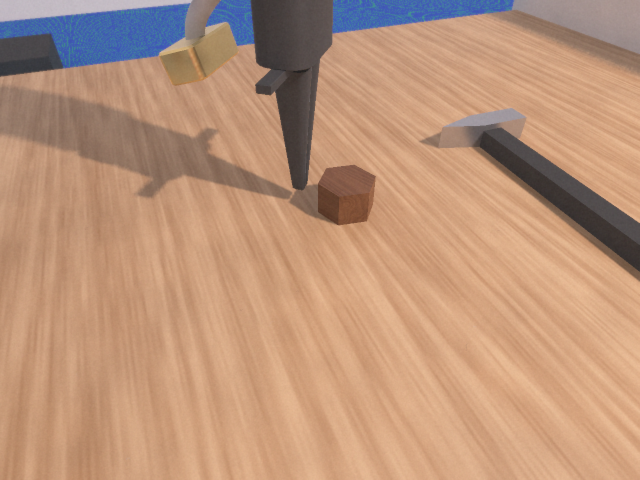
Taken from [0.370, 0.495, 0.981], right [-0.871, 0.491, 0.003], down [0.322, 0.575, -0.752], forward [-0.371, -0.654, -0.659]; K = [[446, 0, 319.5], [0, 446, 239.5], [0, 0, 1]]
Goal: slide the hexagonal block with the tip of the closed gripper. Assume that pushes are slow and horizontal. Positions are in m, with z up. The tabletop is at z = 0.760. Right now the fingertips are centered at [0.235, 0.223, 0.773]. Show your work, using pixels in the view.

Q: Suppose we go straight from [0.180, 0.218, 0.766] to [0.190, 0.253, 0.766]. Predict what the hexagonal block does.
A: Center of mass: [346, 194]
Path: [352, 173] to [364, 196]
Looking along the push, its line passes 0.017 m left of the center of mass.
Pushing on the left turns it clockwise.
Answer: It slides, and turns clockwise by about 30° (seen from above).
